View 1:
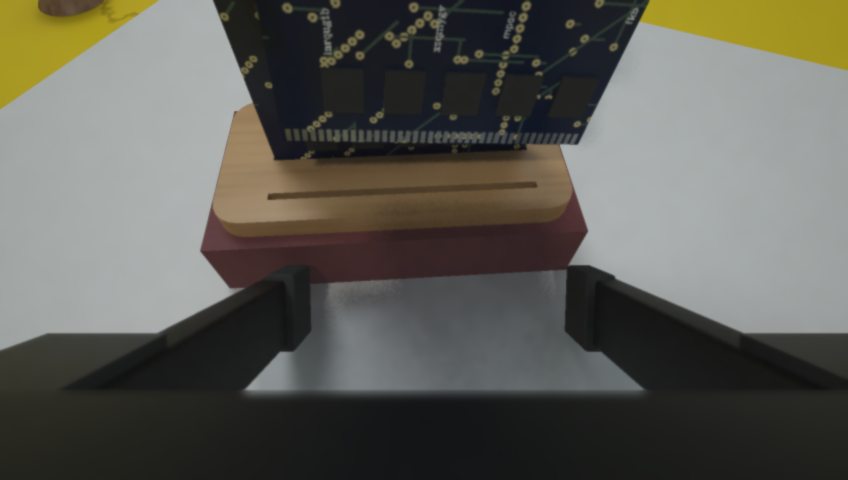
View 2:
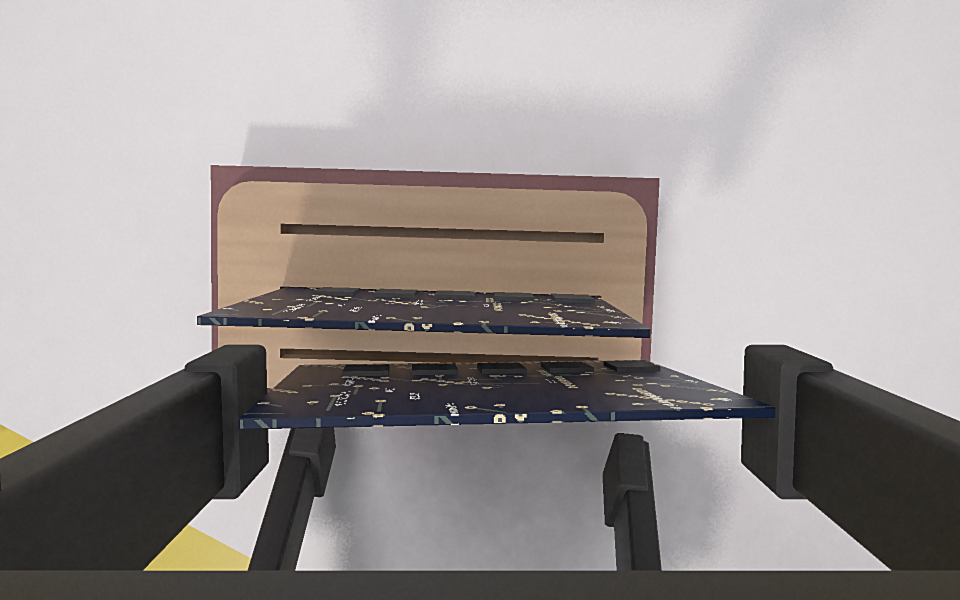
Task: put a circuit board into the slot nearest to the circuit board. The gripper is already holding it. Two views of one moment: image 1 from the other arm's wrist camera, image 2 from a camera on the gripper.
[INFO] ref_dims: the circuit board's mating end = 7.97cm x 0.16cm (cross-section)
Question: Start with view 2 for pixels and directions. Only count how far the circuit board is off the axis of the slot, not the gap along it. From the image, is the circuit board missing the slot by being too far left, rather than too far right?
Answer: No
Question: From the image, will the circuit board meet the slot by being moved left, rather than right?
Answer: Yes
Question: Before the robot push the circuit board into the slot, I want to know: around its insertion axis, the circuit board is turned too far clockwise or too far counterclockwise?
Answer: Too far counterclockwise
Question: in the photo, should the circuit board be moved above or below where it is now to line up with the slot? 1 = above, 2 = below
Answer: 2
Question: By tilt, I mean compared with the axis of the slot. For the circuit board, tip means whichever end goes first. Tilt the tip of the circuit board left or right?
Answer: Right
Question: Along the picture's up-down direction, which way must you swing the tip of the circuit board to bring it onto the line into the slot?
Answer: Upward
